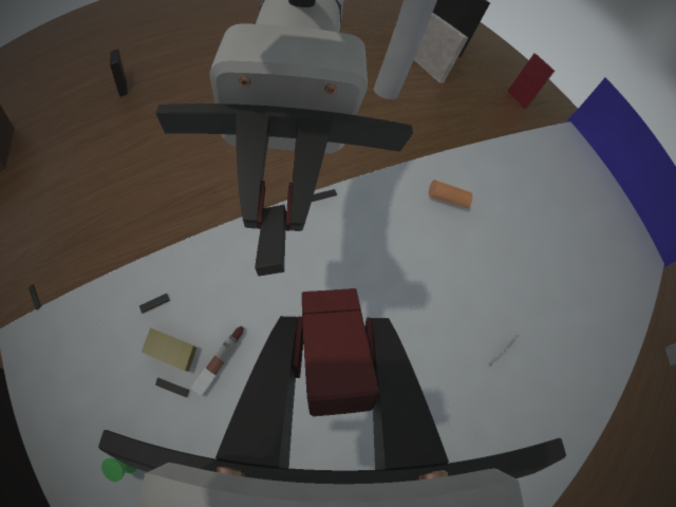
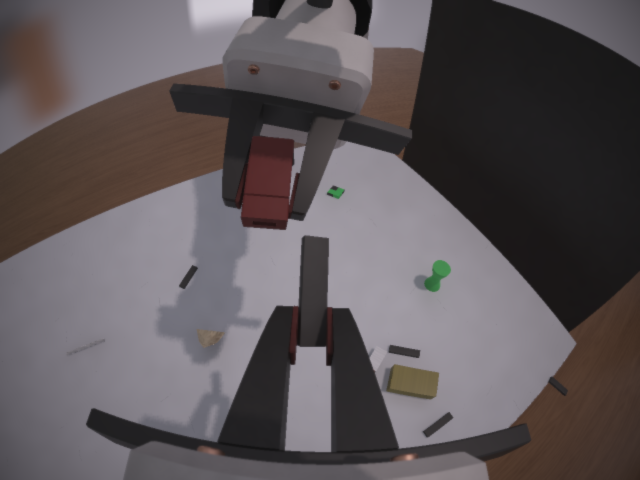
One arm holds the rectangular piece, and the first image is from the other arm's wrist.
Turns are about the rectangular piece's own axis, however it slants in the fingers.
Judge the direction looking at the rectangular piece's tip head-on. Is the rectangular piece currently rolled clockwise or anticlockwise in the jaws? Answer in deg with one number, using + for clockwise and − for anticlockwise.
-16
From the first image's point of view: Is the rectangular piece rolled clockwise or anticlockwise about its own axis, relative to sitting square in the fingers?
Anticlockwise
